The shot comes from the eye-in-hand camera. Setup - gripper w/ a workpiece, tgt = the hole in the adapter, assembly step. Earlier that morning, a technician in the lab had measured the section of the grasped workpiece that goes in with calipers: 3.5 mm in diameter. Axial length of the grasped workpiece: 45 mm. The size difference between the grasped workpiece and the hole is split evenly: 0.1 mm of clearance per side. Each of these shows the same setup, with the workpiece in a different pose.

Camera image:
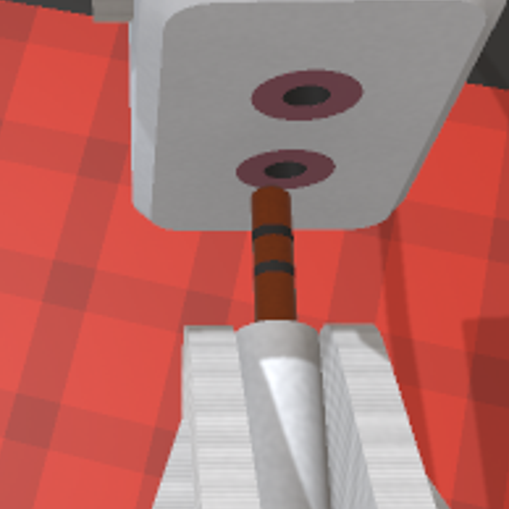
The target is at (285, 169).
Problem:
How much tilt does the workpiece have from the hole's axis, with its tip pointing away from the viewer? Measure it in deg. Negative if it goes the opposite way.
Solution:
8.2
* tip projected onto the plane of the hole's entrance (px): (268, 170)
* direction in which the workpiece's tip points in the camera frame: [0.05, -0.83, 0.56]

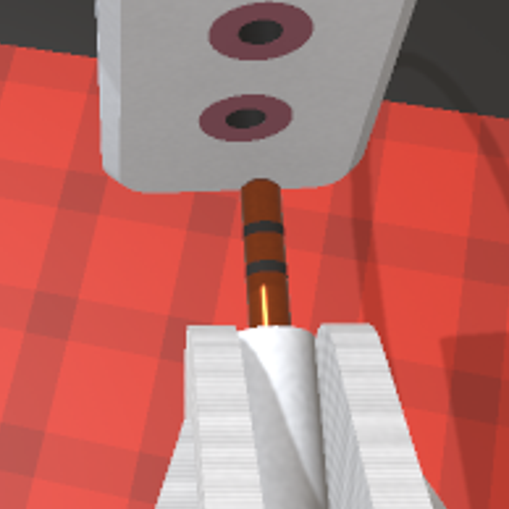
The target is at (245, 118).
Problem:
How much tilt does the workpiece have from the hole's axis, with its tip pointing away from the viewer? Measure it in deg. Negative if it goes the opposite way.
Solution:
-2.4
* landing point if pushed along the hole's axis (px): (250, 97)
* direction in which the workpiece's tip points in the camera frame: [0.00, -0.89, 0.46]

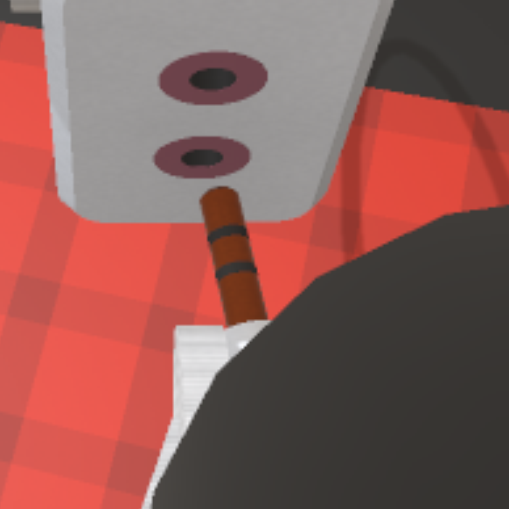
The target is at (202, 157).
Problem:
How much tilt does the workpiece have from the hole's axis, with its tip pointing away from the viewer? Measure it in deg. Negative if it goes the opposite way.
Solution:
5.5
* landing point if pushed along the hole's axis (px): (216, 156)
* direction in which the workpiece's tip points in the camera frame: [-0.13, -0.82, 0.56]

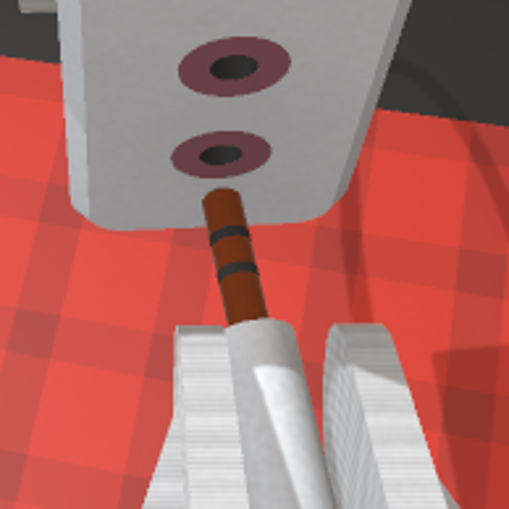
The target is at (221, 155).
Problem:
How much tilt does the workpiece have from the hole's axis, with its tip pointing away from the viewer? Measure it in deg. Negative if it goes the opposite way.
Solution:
4.6
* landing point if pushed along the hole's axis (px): (217, 172)
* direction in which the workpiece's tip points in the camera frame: [-0.12, -0.81, 0.57]

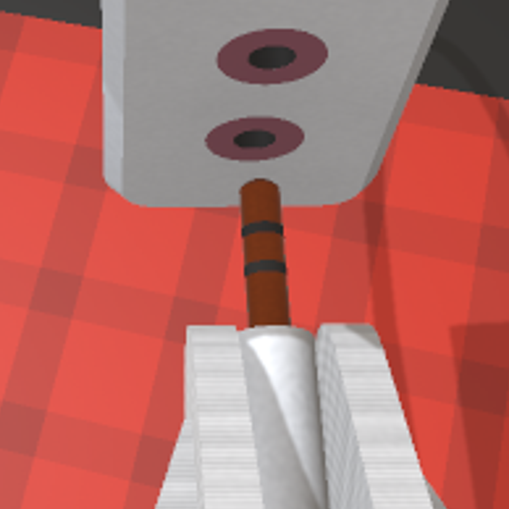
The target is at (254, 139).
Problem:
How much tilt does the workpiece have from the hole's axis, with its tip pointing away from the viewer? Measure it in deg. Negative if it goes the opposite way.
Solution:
0.3
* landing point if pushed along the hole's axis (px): (255, 138)
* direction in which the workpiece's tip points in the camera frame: [0.00, -0.88, 0.47]

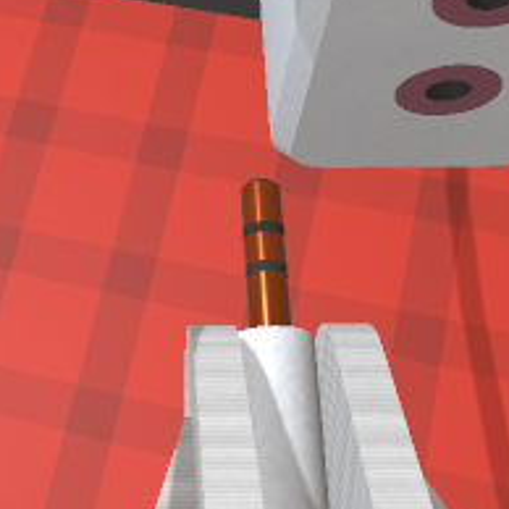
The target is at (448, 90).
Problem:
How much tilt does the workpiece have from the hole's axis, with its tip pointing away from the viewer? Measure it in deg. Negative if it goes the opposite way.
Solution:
0.0
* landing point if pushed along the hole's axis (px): (256, 135)
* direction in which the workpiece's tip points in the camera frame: [0.00, -0.89, 0.46]

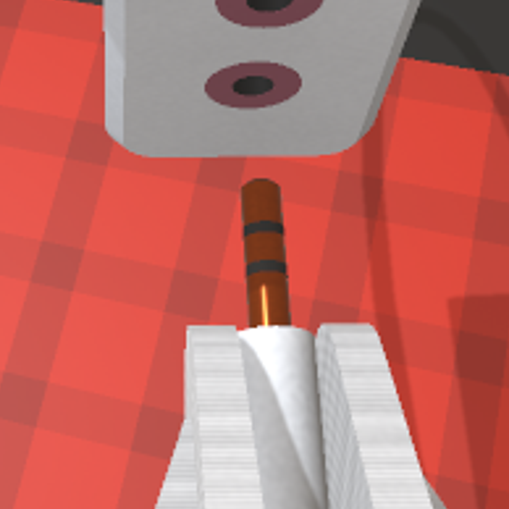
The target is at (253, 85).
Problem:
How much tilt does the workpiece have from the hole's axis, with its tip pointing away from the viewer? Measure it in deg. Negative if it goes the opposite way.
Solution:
0.0
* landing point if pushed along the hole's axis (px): (253, 85)
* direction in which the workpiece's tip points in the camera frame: [0.00, -0.89, 0.46]

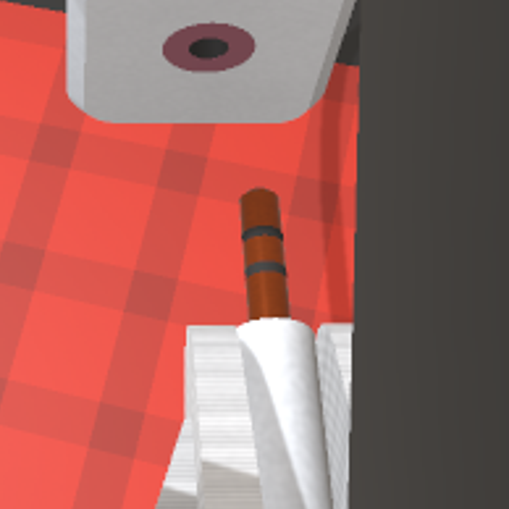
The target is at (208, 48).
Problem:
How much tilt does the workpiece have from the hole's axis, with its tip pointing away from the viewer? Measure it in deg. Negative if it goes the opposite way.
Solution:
7.5
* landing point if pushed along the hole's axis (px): (248, 48)
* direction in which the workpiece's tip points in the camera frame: [0.01, -0.80, 0.60]
